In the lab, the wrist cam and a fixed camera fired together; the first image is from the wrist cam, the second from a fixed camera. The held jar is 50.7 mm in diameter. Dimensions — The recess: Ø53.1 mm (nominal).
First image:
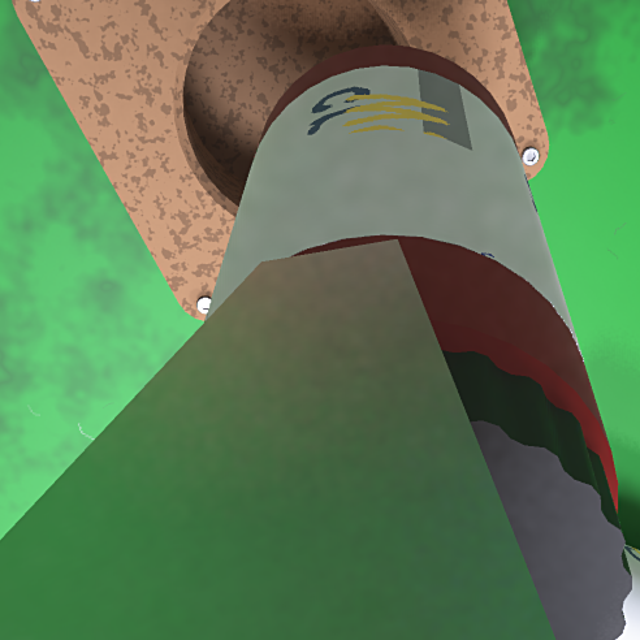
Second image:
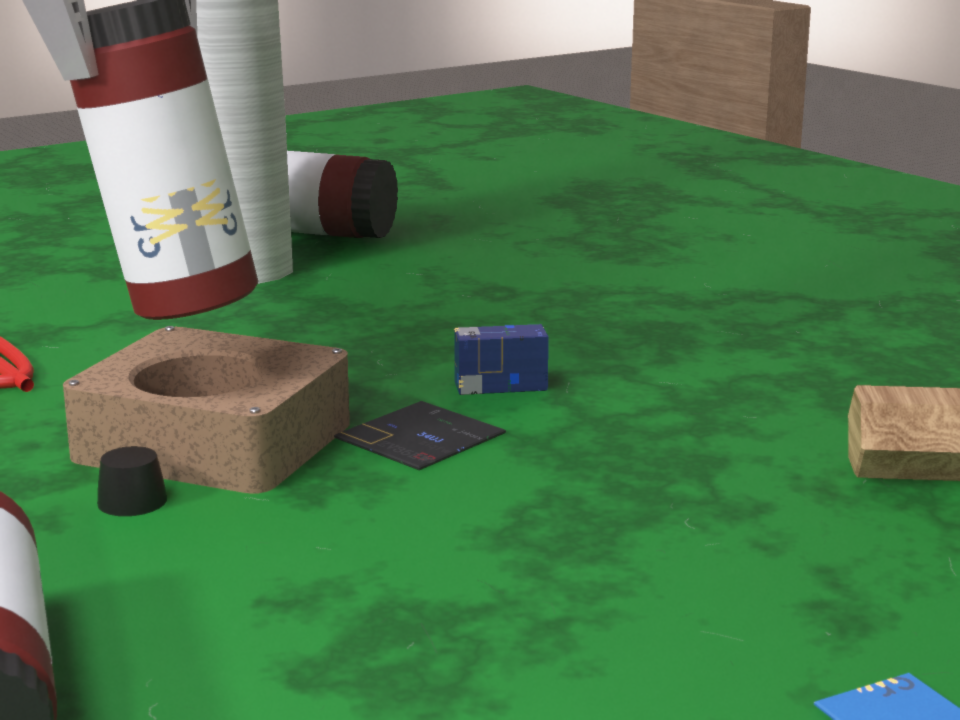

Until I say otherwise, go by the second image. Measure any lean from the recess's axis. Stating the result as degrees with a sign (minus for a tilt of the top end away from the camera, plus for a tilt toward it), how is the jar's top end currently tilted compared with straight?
-4.2°

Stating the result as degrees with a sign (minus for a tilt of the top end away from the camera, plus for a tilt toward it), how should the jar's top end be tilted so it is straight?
+4.2°

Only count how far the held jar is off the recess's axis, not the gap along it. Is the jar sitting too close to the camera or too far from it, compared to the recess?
Too close

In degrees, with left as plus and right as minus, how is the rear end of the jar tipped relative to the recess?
+10.7°

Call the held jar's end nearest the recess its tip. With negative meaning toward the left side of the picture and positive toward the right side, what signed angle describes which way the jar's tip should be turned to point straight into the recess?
-10.7°

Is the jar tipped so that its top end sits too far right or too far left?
left

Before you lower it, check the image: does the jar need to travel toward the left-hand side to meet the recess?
Yes

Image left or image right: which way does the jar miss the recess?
Image right

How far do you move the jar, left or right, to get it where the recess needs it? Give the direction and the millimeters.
1.6 mm left
